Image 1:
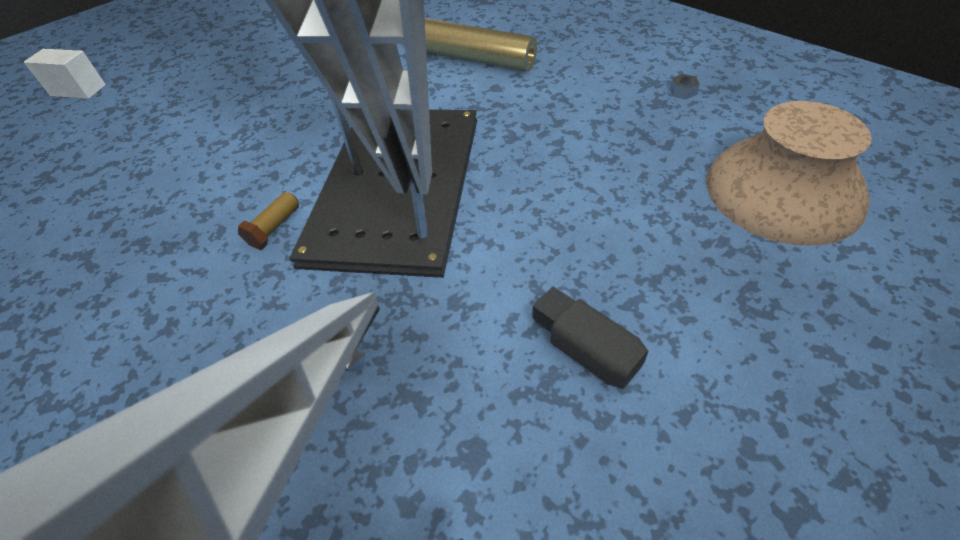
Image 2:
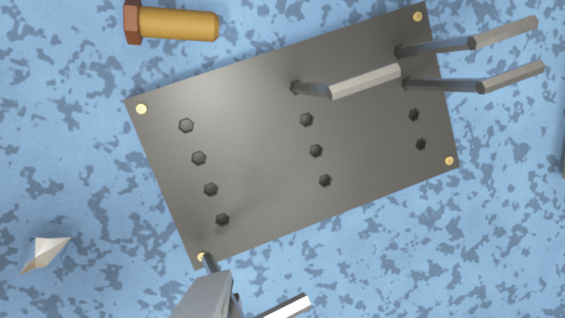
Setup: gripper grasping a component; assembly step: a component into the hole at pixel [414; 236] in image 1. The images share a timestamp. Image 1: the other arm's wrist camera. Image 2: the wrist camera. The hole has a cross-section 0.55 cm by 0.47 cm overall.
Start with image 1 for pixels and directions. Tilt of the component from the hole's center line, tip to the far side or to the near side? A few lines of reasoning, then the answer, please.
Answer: Tip at (423, 235)
20 mm back along its center line: (418, 200)
If it were straight, that would be at (416, 205)
The difference has a component of 4.5 px to the far side
At about 1.48 px/mm, that's 4.5 / 1.48 = 3.0 mm
Its back end leans asin(3.0 / 20) = 9° that way, so its tip points to the near side
Answer: near side
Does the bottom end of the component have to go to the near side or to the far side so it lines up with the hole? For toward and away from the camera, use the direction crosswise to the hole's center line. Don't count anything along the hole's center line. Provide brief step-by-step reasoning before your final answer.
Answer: Image 1: tip at (423, 235), hole at (414, 236)
Image 2: tip at (207, 257), hole at (222, 219)
Let g be the gap along the axis, d the offset away from image 1's camera, and s the offset to the right in image 1
s ≈ 4.3 mm
In image 1 it looks -0.5 mm out along the axis: 0.7 g + 0.71 d - 0.01 s = -0.5
In image 2 it looks -8.5 mm across the axis (right is positive): 0.85 d + 0.52 s = -8.5
Solving: g = 12.2 mm, d = -12.6 mm
Answer: far side
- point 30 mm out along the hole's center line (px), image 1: (404, 193)
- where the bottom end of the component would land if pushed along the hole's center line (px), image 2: (206, 245)
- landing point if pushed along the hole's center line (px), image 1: (426, 252)
